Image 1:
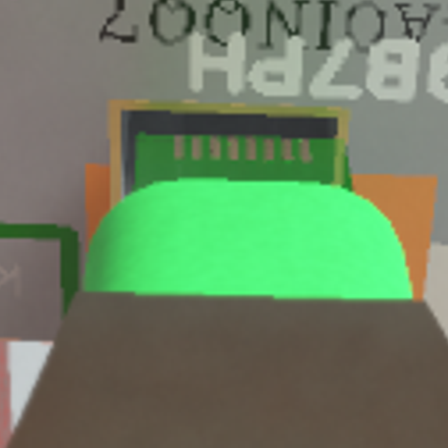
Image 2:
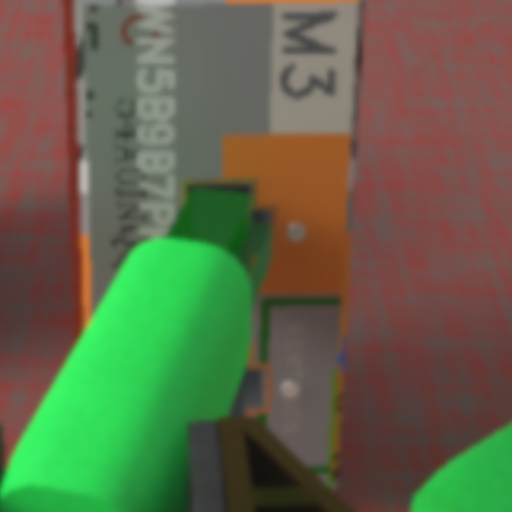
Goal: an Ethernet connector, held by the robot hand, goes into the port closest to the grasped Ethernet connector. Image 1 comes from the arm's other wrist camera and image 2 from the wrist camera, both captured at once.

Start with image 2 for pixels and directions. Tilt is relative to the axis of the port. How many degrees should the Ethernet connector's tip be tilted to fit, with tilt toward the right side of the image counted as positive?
-17°

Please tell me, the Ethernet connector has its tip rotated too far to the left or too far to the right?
Too far to the right.

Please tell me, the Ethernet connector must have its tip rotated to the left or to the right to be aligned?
To the left.

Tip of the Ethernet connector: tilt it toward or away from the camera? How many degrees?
Toward, 3°

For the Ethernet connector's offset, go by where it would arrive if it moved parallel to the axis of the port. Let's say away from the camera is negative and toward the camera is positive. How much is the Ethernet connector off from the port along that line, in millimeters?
+1 mm

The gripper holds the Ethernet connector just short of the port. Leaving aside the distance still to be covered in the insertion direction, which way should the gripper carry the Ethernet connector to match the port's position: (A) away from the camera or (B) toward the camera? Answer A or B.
A
